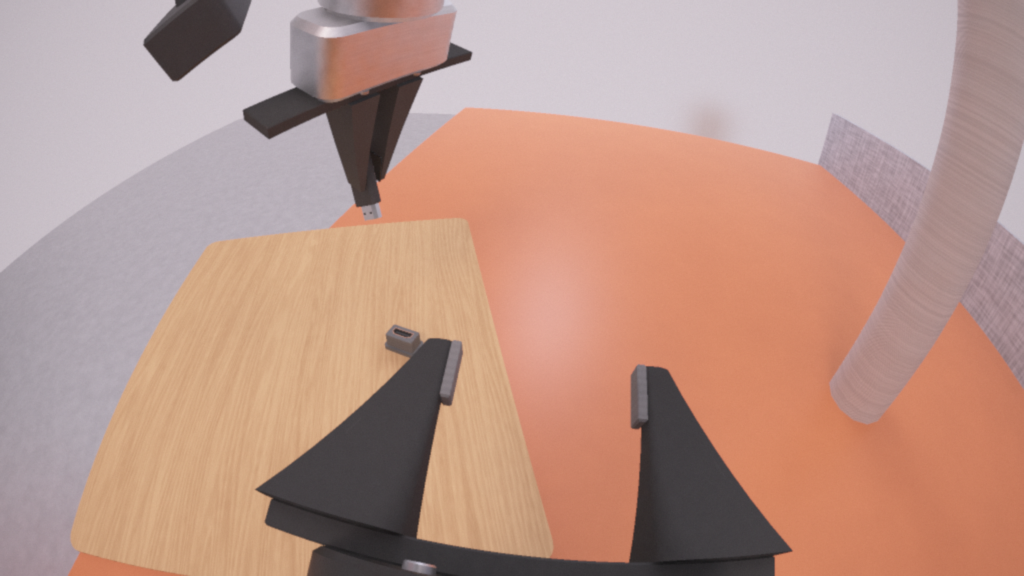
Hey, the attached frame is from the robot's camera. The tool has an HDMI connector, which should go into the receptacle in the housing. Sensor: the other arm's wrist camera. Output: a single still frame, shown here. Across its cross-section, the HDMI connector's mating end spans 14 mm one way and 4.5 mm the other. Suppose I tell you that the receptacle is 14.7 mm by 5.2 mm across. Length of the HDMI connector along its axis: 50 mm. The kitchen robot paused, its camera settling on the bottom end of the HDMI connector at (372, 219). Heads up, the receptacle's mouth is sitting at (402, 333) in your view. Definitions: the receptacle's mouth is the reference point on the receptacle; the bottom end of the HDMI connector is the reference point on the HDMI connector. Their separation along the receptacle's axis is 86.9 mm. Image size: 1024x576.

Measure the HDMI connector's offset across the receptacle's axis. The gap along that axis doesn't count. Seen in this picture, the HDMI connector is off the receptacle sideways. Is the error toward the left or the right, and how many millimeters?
Toward the left, 8.7 mm
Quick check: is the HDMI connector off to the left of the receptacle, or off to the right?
It's off to the left.
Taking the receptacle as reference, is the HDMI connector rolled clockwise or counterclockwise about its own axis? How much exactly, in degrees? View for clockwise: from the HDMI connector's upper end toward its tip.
11 degrees clockwise
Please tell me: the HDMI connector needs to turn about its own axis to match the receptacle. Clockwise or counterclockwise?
Counterclockwise
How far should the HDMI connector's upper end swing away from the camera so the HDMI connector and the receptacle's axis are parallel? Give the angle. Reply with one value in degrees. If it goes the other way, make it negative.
-21
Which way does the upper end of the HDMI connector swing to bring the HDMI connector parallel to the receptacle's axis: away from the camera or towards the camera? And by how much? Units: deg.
21 degrees towards
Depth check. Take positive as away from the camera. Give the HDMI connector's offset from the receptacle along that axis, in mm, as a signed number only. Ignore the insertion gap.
+7.0
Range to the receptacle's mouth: 30.5 cm
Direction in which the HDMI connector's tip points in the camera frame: [0.19, 0.93, 0.32]
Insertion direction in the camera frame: [-0.05, 0.81, 0.59]
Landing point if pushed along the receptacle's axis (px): (389, 328)
